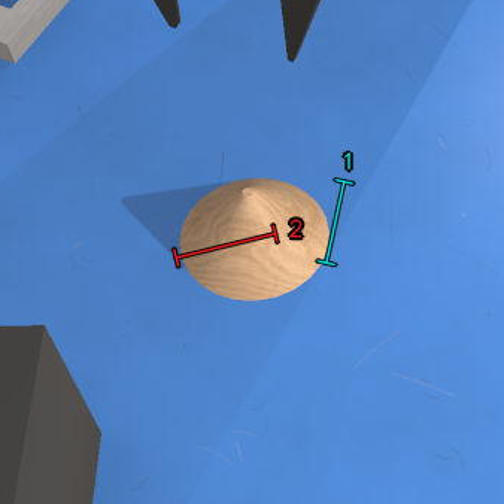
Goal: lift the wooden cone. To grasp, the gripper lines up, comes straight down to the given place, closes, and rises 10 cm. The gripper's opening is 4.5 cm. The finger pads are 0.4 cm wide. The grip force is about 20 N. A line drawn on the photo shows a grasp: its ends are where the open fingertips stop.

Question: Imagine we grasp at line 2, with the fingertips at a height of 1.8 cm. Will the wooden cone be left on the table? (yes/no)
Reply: yes
